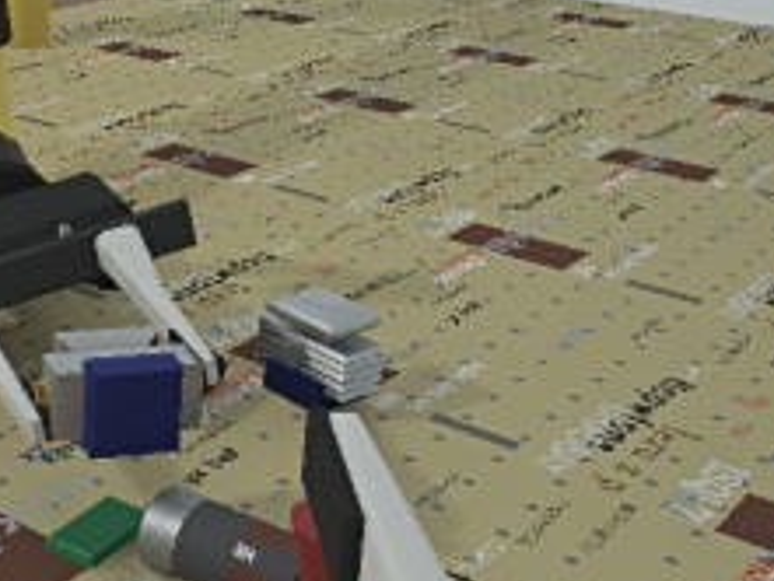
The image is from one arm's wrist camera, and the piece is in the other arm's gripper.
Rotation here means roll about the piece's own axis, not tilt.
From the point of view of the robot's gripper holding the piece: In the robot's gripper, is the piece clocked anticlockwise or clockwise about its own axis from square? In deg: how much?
15.2 degrees anticlockwise
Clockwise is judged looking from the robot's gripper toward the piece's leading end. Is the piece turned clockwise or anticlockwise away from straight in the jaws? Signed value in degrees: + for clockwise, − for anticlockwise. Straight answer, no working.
-15.2
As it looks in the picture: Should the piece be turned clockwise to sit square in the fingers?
no
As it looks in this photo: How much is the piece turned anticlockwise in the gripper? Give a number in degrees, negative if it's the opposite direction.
-15.2
